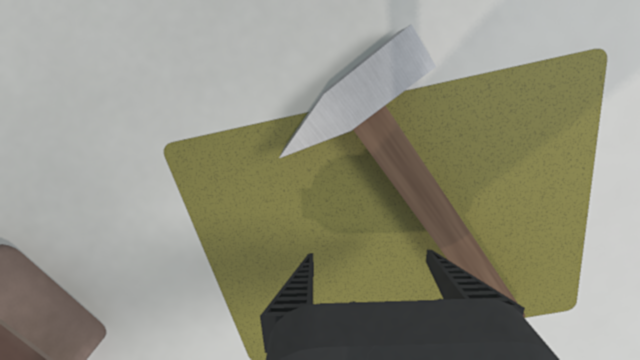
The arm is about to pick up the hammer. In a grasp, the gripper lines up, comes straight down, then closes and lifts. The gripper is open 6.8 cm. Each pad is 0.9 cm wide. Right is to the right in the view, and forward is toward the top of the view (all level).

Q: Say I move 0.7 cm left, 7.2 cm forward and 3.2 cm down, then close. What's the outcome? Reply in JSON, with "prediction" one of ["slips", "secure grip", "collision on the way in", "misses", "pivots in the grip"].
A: {"prediction": "collision on the way in"}
